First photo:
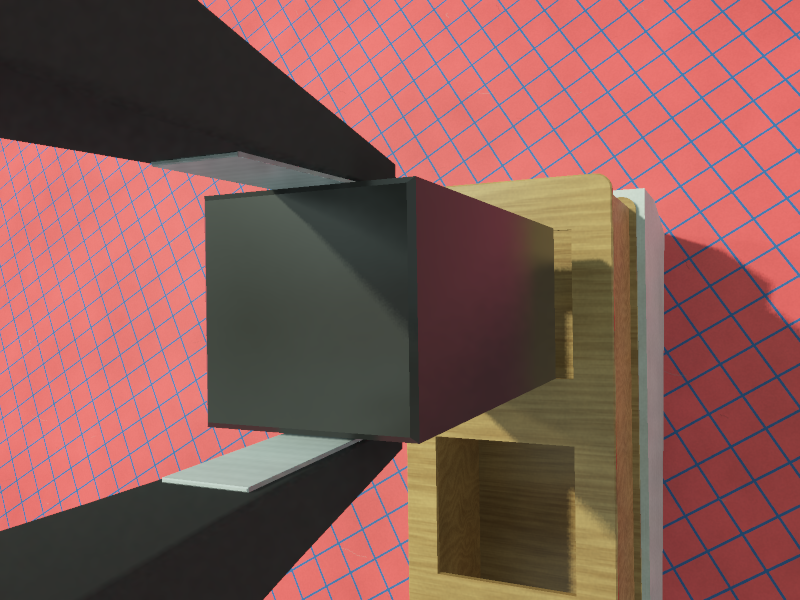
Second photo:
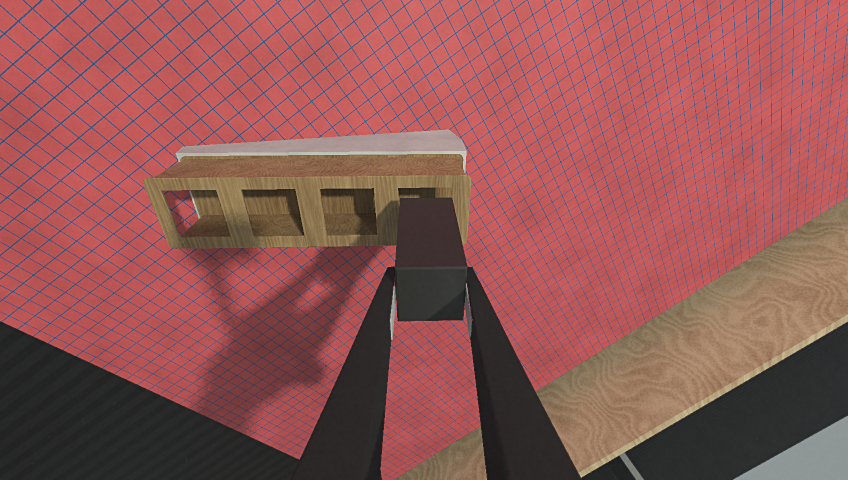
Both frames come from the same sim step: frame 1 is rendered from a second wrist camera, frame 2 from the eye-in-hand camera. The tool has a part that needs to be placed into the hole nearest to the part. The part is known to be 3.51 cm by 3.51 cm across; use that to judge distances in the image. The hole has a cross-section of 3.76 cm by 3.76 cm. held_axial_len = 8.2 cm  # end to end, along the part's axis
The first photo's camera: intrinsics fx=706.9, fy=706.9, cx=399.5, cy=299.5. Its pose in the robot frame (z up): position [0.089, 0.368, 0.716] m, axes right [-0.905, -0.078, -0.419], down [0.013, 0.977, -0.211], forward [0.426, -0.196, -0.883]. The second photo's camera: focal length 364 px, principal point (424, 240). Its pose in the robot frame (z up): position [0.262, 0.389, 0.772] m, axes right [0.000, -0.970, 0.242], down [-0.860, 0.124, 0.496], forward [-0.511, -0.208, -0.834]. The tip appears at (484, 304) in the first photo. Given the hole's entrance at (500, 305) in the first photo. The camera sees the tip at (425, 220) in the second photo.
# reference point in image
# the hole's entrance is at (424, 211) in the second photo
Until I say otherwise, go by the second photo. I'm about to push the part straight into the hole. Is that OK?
Yes. It's lined up and straight, so push it straight in.
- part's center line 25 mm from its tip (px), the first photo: (447, 305)
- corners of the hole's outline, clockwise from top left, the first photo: (432, 237), (571, 229), (573, 379), (434, 374)
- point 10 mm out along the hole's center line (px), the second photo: (425, 218)
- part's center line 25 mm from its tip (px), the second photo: (427, 238)
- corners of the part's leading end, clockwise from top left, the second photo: (401, 198), (450, 198), (448, 240), (402, 241)
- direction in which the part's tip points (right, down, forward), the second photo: [-0.03, -0.51, 0.86]
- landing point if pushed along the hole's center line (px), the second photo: (425, 211)
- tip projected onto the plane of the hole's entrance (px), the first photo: (500, 303)
